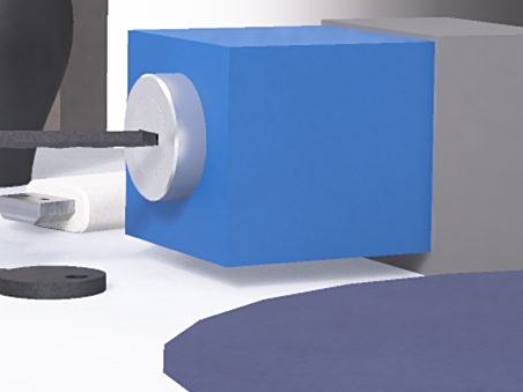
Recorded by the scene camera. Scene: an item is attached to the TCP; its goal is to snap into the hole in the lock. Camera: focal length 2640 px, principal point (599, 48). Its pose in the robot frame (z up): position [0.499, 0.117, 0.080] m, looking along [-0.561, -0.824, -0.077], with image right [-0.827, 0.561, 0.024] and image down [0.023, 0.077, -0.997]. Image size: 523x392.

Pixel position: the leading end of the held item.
(154, 139)
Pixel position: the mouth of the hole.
(148, 137)
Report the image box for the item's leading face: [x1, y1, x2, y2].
[153, 132, 156, 145]
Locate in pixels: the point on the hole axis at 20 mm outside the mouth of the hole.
(43, 142)
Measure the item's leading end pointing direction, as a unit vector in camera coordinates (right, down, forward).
[0.94, 0.01, 0.35]
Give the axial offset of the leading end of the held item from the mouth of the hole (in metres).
0.0020 m
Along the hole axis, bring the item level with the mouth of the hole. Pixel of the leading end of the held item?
(165, 138)
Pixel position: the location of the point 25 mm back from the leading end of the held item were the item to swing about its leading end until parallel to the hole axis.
(20, 145)
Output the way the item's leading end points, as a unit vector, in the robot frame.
[-0.97, 0.24, -0.01]
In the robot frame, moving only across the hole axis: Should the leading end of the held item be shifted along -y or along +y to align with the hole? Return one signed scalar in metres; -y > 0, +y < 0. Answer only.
0.0070
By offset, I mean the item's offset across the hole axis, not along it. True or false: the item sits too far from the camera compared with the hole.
False
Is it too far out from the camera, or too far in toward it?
Too far in toward the camera, 7.0 mm.
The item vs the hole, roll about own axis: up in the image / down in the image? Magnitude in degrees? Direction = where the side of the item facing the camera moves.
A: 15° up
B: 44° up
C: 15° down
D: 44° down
A
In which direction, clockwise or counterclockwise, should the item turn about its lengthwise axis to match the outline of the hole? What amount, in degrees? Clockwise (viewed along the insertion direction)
clockwise, 15°
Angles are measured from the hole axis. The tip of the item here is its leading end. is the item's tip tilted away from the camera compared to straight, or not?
no
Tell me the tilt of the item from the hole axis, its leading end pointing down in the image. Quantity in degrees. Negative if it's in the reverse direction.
2
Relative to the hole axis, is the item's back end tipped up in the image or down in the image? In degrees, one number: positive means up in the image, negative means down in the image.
2
